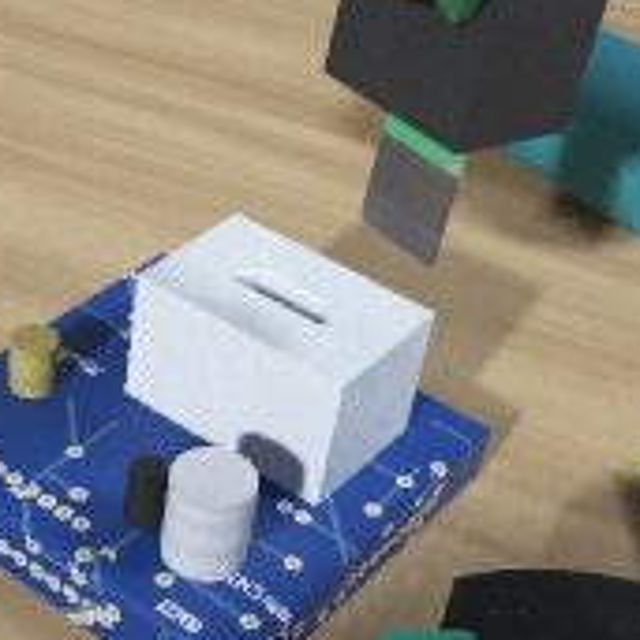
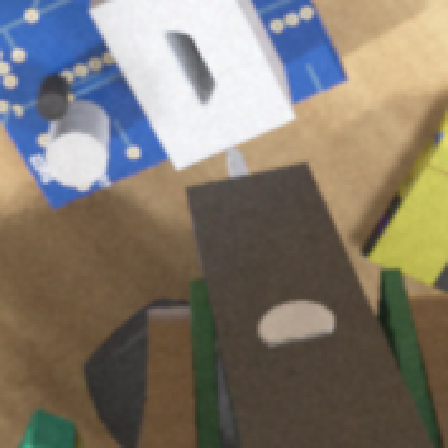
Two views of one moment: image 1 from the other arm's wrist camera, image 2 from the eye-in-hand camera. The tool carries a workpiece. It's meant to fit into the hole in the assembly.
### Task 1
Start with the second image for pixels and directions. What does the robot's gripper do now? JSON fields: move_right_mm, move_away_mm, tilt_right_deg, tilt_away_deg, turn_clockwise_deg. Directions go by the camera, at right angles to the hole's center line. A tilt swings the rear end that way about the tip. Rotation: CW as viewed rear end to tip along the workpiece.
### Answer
{"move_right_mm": -3.6, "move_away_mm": -8.7, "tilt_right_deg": -5, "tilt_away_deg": 2, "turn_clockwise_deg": -16}
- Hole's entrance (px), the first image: (286, 293)
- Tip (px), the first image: (401, 241)
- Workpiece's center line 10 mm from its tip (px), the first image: (433, 130)
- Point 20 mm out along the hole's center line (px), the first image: (322, 91)
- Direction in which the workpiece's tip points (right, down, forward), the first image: [-0.14, 0.83, 0.54]
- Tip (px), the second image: (238, 179)
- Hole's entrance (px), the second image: (193, 65)
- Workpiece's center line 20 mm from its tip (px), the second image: (272, 286)
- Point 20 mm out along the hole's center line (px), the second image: (199, 155)
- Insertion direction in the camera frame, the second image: [-0.03, -0.35, 0.94]
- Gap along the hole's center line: 10 mm
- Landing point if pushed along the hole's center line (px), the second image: (233, 133)
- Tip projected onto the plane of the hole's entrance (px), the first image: (378, 339)
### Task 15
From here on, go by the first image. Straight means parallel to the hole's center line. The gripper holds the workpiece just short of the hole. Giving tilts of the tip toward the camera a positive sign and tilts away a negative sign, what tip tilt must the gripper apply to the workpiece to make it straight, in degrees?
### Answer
-5°
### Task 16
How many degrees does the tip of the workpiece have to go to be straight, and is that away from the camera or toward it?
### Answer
5°, away from the camera
